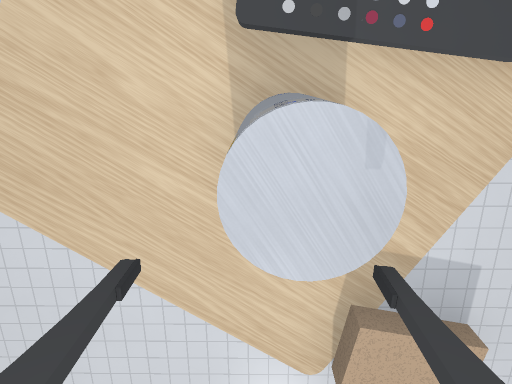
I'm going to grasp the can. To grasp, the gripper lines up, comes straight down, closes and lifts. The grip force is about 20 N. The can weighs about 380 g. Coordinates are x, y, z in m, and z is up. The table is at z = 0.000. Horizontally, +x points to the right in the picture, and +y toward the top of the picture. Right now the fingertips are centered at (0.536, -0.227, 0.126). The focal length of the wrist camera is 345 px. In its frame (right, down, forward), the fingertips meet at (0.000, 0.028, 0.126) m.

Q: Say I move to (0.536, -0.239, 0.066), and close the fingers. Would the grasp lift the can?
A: No
